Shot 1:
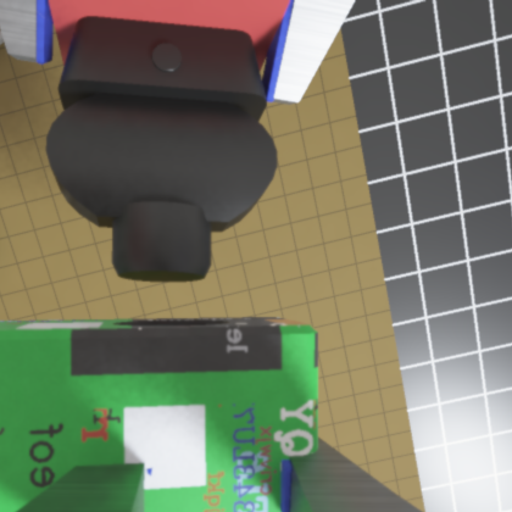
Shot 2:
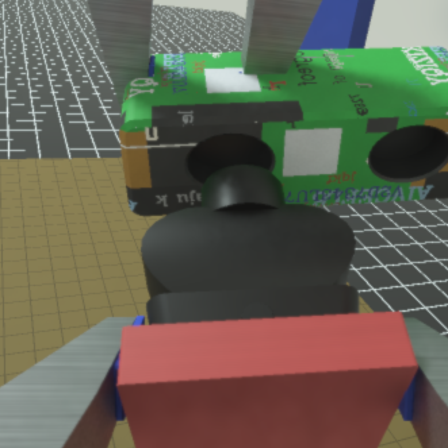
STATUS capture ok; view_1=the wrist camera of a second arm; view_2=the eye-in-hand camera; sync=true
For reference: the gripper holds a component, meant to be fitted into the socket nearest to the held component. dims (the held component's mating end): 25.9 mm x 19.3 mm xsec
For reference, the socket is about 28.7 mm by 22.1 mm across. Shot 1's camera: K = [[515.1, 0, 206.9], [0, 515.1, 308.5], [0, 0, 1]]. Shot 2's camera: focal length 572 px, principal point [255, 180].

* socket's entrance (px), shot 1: [171, 322]
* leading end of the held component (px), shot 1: [161, 276]
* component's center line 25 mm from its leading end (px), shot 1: [163, 184]
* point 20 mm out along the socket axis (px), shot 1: [171, 246]
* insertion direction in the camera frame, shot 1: [0.01, 1.00, 0.04]
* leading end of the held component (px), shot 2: [241, 184]
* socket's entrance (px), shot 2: [230, 164]
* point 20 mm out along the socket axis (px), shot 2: [235, 200]
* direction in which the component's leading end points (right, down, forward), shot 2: [-0.08, -0.71, 0.70]
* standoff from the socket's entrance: 12 mm
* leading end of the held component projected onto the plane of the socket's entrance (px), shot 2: [237, 162]
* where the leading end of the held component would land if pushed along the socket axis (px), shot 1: [162, 323]
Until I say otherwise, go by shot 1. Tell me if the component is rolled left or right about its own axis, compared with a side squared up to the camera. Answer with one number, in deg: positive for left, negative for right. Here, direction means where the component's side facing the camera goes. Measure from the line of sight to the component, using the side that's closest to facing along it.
-3
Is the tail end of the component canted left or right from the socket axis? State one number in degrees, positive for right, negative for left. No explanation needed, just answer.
1
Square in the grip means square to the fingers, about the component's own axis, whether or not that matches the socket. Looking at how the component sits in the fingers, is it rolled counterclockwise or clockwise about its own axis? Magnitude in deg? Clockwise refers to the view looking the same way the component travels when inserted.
1 degree clockwise
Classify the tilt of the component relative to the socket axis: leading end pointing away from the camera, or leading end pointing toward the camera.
toward
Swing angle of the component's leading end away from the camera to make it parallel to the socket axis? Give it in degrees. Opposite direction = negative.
9
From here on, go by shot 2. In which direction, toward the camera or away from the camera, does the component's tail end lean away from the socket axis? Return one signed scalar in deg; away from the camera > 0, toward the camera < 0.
9
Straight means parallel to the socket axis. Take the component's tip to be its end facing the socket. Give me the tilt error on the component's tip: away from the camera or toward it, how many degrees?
Toward the camera, 9°
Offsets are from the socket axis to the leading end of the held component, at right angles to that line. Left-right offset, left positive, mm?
-3 mm
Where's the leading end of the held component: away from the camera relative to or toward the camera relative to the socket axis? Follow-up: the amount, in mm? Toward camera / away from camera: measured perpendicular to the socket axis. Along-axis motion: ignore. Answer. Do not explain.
0 mm
